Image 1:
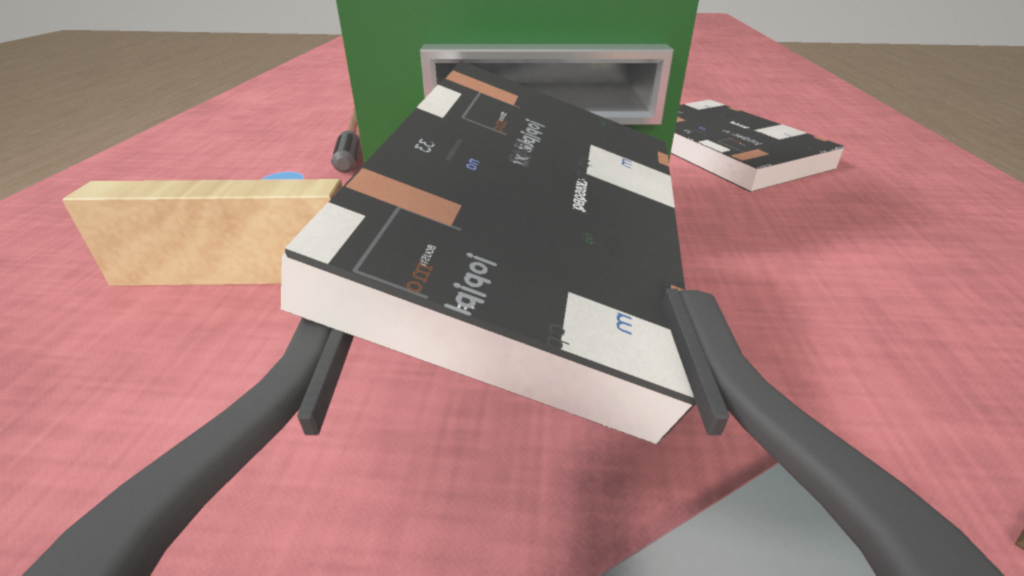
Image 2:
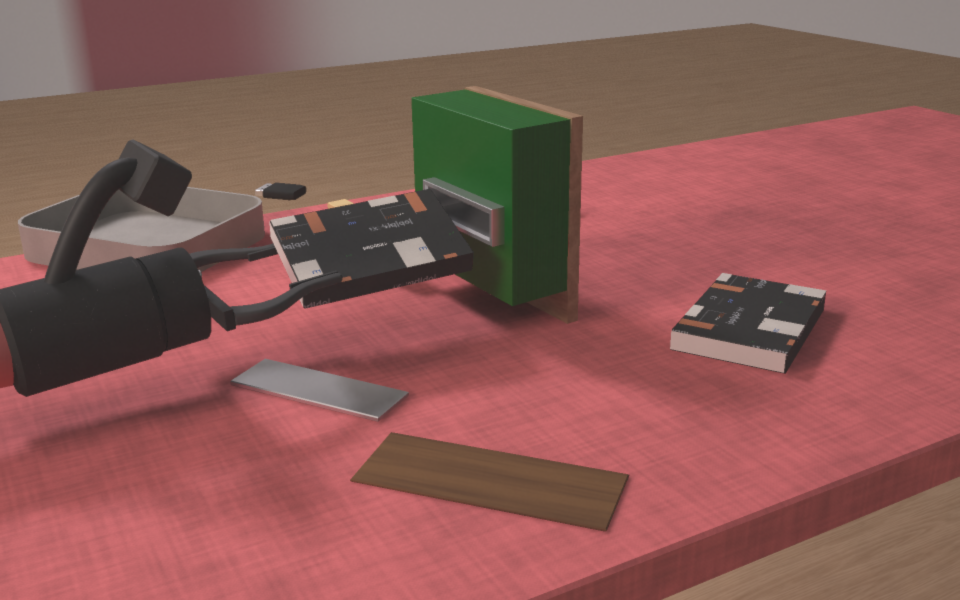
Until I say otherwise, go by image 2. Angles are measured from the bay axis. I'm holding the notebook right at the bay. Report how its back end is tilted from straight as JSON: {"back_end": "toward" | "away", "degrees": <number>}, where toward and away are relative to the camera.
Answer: {"back_end": "away", "degrees": 11}

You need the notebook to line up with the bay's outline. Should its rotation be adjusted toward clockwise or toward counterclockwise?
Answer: It should be adjusted toward counterclockwise.

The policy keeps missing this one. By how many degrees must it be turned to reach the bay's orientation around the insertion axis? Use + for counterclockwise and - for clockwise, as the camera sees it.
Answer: 18°

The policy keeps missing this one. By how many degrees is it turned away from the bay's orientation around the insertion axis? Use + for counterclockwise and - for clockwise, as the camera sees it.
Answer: -18°

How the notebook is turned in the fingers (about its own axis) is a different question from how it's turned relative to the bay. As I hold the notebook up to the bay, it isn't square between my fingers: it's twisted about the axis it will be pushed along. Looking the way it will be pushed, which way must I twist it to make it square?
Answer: Counterclockwise

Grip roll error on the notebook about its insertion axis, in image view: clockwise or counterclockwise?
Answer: clockwise

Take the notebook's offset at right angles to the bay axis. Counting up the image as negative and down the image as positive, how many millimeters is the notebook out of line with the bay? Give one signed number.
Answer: +9.7 mm
